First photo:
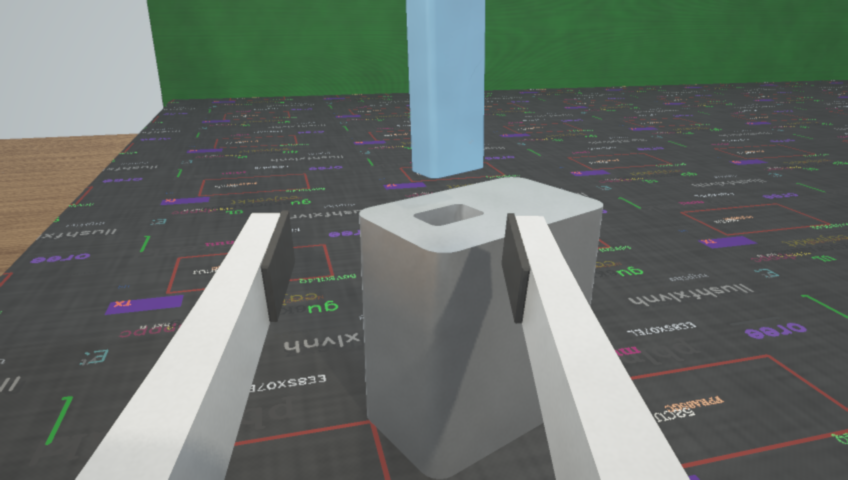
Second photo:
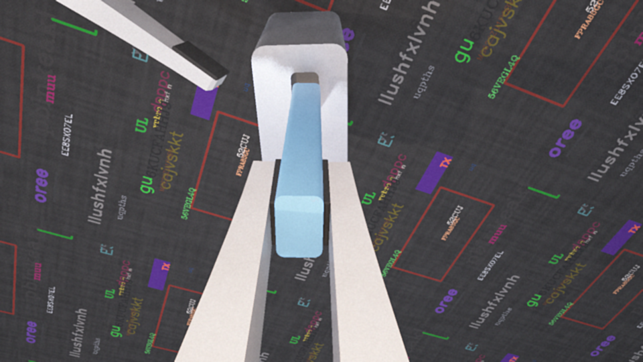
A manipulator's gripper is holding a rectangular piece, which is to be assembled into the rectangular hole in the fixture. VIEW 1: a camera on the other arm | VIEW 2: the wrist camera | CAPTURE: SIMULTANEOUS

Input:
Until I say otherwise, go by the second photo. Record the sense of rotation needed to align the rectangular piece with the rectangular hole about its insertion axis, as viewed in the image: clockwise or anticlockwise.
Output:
anticlockwise

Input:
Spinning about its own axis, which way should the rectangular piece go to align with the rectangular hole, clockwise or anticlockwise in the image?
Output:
It should go anticlockwise.

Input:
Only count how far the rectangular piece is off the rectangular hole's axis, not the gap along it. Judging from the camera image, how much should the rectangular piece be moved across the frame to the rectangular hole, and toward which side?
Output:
1 mm toward the left

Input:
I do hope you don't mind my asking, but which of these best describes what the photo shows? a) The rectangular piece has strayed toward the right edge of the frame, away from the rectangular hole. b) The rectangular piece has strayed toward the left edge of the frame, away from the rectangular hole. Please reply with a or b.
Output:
a

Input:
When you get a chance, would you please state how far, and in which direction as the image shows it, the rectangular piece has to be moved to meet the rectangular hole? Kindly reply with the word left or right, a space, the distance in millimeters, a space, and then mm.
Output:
left 1 mm

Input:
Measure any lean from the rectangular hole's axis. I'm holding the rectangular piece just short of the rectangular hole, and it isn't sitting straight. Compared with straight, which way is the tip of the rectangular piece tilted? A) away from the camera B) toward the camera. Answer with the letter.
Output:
A
